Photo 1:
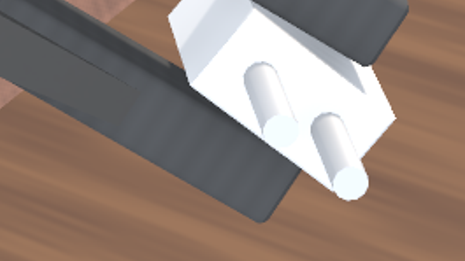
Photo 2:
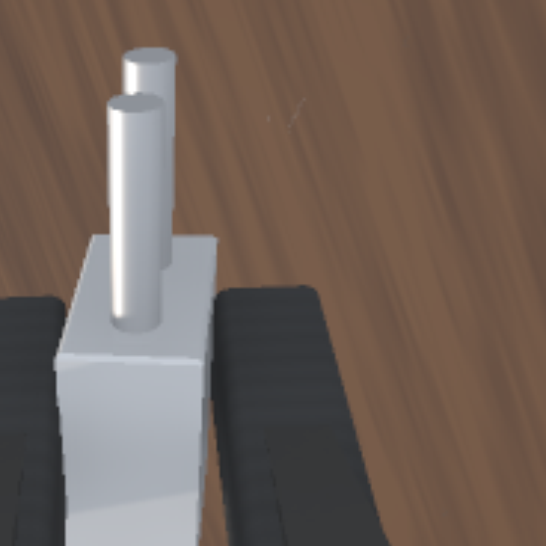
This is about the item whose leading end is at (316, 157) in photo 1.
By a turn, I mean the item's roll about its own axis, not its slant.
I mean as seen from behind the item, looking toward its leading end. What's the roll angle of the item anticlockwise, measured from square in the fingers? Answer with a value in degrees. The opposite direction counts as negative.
7
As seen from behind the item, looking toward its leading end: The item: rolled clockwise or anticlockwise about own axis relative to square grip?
Anticlockwise
